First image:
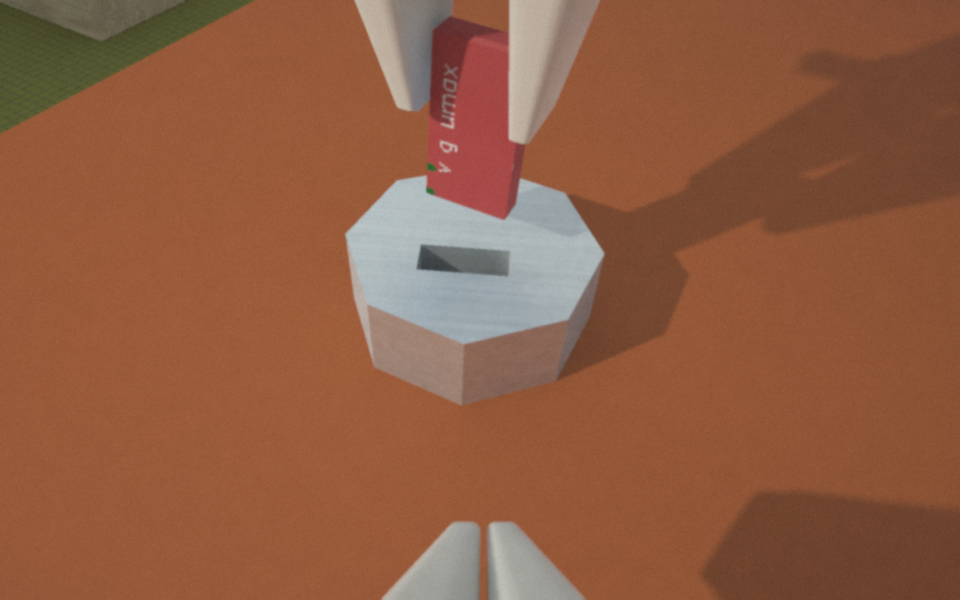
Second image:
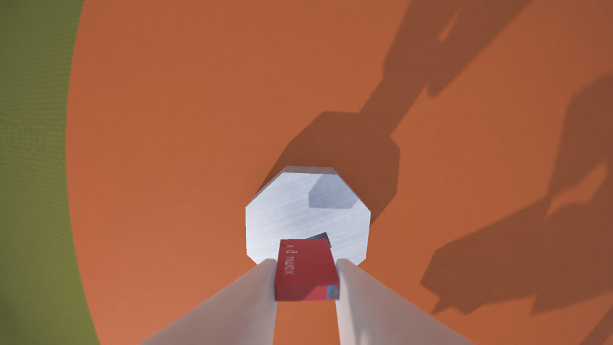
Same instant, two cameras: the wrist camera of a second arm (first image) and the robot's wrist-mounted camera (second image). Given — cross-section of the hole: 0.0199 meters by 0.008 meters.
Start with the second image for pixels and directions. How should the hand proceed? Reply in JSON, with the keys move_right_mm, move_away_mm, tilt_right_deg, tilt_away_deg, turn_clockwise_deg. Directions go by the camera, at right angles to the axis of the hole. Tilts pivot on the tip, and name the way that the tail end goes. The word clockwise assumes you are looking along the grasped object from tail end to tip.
{"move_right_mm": 1.5, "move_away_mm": 5.8, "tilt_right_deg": -2, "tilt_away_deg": 2, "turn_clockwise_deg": -20}
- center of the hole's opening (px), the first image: [464, 260]
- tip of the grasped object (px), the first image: [470, 201]
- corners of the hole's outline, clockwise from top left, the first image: [420, 244], [510, 251], [508, 276], [416, 269]
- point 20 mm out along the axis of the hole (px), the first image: [466, 186]
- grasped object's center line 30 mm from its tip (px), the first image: [483, 68]
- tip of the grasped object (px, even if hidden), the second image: [303, 245]
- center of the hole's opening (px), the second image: [307, 247]
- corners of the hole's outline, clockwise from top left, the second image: [283, 246], [326, 231], [331, 247], [289, 261]
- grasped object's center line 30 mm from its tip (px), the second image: [306, 282]
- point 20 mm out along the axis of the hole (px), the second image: [307, 268]
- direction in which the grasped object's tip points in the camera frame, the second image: [-0.03, -0.12, 0.99]
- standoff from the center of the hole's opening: 12 mm
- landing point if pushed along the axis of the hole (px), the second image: [304, 234]
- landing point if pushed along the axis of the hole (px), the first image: [469, 241]
